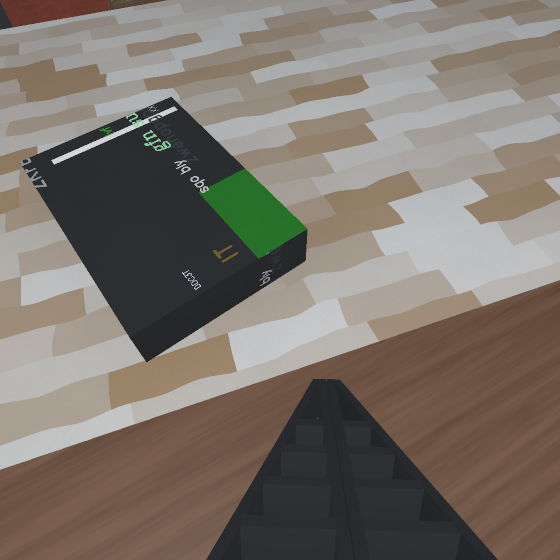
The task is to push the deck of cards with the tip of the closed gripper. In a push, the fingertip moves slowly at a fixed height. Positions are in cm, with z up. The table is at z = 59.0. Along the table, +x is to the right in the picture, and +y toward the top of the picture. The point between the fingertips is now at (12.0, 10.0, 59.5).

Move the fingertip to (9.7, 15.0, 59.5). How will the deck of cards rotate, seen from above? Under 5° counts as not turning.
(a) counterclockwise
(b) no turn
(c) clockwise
a
